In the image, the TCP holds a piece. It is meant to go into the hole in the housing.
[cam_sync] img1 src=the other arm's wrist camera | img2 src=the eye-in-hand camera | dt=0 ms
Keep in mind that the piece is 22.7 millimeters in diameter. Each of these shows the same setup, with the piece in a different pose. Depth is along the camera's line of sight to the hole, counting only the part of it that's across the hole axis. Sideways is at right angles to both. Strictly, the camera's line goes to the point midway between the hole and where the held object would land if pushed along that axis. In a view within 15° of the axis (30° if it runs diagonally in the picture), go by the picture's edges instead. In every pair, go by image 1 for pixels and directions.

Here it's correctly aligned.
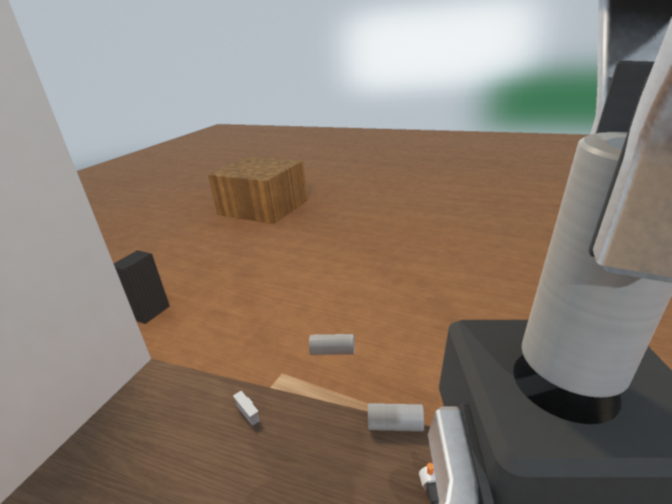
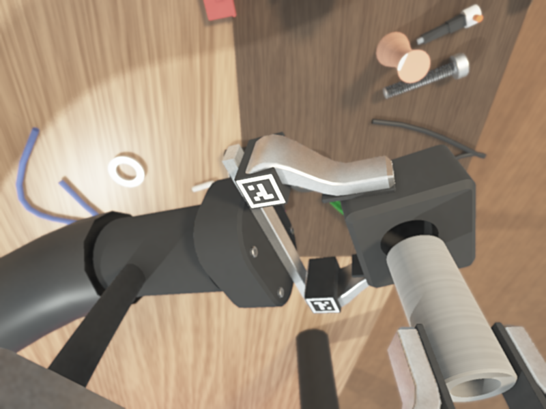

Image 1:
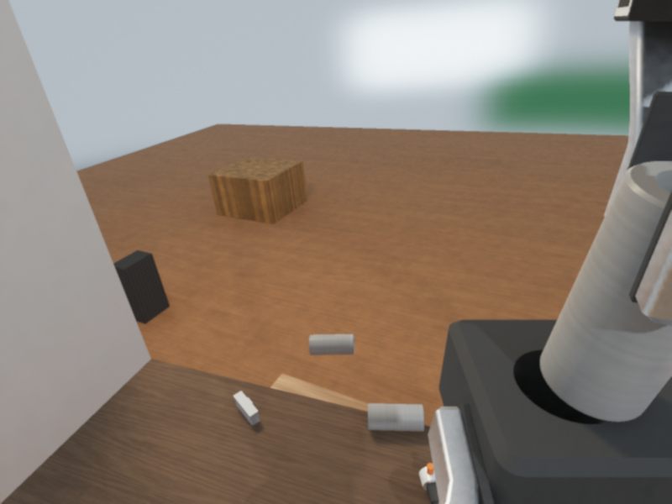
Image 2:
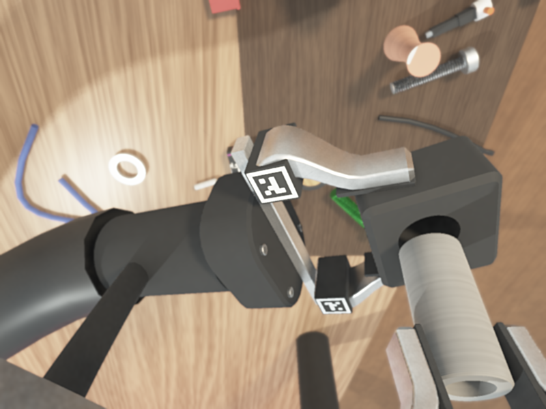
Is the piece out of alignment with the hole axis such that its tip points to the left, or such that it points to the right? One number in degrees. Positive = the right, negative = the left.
-5

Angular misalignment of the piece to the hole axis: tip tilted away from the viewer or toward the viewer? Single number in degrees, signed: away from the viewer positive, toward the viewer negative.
6
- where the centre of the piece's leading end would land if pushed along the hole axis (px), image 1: (587, 387)
